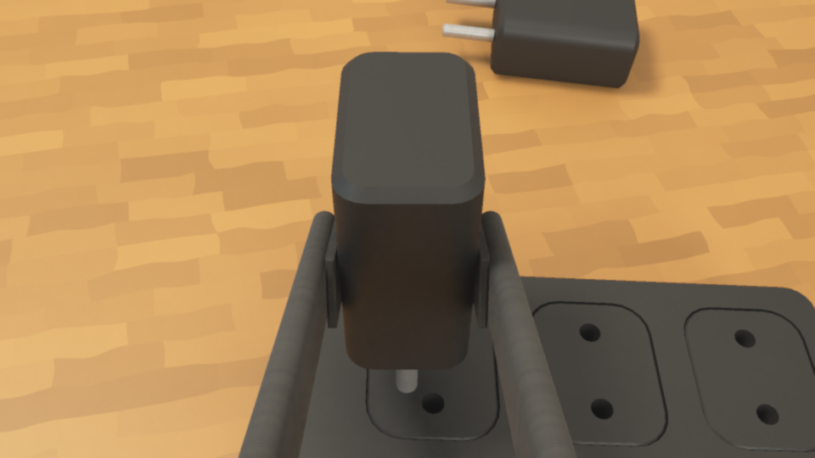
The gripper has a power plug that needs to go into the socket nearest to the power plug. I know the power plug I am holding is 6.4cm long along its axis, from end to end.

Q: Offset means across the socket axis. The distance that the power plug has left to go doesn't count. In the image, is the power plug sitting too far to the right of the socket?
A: No
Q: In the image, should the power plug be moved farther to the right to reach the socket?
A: Yes
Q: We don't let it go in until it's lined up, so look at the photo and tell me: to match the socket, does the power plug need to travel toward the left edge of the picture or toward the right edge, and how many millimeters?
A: Toward the right edge, 6.1 mm
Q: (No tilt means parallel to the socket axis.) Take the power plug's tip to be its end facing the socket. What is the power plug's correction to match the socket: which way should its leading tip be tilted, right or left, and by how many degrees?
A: Left, 4.3 degrees
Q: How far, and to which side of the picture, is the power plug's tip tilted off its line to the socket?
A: 4.3° to the right
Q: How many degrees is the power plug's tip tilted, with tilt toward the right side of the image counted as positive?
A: 4.3°
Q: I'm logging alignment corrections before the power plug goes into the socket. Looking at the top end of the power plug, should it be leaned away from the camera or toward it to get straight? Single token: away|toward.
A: toward
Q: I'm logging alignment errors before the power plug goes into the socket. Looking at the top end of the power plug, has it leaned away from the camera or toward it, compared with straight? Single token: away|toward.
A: away
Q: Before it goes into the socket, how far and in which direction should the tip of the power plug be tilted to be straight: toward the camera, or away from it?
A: 4.7° away from the camera
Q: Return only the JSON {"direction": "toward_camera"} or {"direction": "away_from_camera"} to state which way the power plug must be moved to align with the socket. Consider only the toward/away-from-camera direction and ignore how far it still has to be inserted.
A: {"direction": "toward_camera"}
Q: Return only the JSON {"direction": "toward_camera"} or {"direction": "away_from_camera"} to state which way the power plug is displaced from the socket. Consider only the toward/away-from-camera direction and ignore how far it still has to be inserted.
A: {"direction": "away_from_camera"}
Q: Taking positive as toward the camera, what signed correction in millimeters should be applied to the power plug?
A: +0.6 mm
